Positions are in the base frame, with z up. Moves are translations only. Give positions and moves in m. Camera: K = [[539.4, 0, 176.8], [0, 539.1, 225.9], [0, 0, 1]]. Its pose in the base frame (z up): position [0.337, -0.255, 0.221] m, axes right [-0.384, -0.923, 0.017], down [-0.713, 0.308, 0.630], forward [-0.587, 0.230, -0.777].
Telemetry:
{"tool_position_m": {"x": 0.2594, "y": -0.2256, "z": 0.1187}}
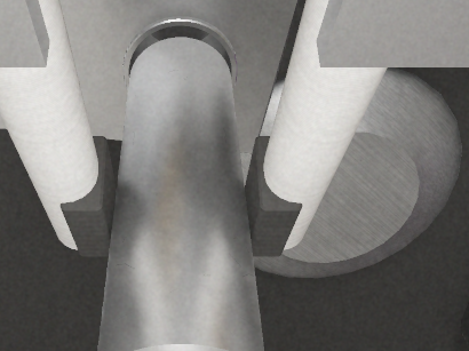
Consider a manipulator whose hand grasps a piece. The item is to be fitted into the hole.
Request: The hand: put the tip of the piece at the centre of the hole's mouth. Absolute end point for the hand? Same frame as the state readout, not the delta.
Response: {"x": 0.2600, "y": -0.2259, "z": 0.1152}
